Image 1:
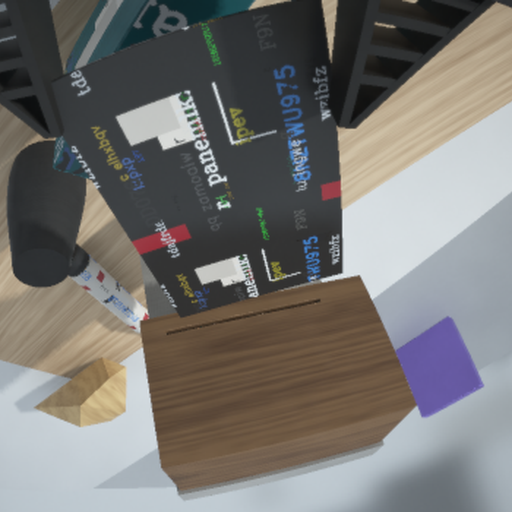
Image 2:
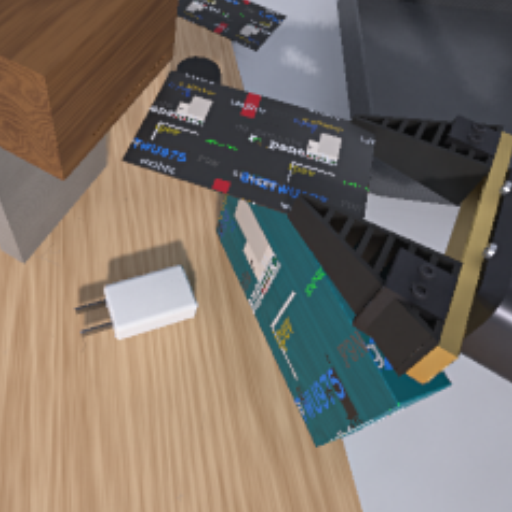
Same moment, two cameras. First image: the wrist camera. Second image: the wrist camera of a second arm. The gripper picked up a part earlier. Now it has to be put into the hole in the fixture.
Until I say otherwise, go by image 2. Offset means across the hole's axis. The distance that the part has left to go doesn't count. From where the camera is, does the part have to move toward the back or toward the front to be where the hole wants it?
back
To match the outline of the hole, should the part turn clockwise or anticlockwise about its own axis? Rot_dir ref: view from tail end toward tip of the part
Anticlockwise
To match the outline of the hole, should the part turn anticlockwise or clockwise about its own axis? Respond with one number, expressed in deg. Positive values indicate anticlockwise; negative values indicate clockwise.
3
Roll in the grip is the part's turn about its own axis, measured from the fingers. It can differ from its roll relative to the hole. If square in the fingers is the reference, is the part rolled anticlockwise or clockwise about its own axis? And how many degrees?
Anticlockwise, 8°
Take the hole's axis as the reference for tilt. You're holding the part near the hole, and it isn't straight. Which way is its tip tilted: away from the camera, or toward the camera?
toward
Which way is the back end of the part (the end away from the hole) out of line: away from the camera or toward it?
Away from the camera
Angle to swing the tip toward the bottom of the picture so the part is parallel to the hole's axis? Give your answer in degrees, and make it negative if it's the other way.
-8
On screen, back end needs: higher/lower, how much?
Lower, 8°
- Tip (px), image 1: (261, 294)
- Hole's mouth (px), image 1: (244, 315)
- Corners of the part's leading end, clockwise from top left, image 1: (184, 315), (337, 272), (338, 274), (185, 317)
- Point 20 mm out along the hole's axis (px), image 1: (243, 279)
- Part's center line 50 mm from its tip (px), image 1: (224, 175)
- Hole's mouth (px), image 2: (130, 93)
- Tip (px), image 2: (148, 112)
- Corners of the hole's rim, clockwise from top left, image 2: (163, 56), (163, 58), (93, 135), (93, 133)
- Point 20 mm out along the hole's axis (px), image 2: (173, 113)
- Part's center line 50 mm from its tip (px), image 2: (272, 149)
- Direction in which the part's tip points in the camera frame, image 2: [-0.93, -0.31, 0.18]
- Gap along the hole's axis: 11.6 mm
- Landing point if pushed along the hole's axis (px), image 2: (123, 100)
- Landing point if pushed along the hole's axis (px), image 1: (260, 314)
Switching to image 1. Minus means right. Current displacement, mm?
-5.6 mm
